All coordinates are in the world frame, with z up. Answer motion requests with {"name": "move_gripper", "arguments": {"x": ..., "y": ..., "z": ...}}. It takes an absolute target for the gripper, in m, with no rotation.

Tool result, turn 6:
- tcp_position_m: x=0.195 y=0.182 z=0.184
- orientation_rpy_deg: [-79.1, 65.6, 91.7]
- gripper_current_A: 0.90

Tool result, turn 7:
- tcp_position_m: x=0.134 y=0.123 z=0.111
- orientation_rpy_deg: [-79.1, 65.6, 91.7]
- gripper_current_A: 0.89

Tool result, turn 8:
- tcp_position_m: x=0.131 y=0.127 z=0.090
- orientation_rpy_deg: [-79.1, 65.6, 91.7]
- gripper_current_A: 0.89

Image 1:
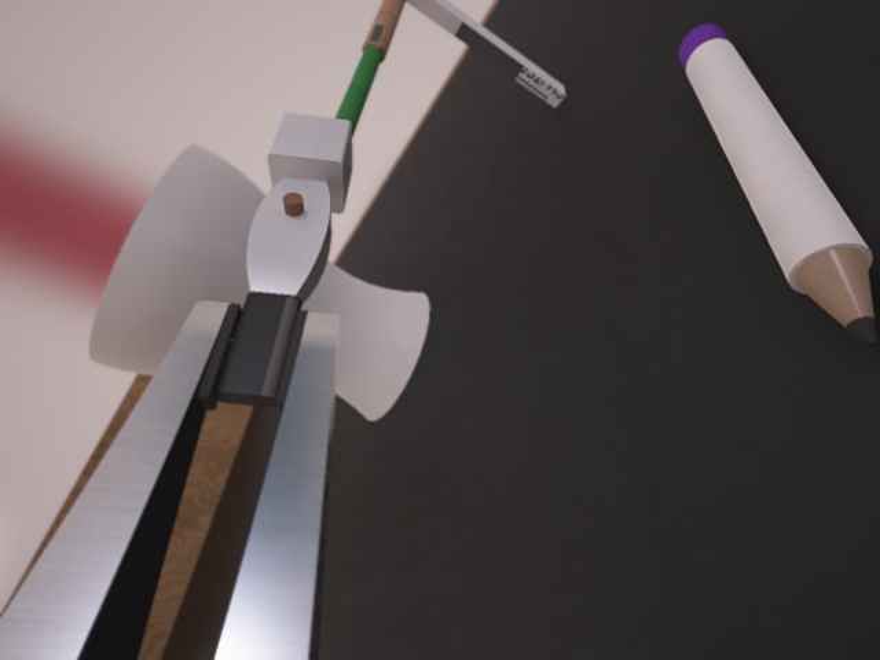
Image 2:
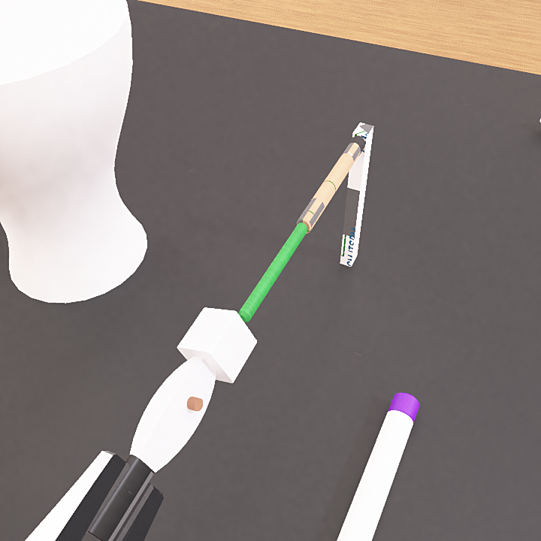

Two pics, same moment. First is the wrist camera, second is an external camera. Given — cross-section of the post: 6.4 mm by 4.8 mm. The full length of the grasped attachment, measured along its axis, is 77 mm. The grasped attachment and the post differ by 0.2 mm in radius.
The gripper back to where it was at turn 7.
{"name": "move_gripper", "arguments": {"x": 0.134, "y": 0.123, "z": 0.111}}
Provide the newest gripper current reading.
0.89 A
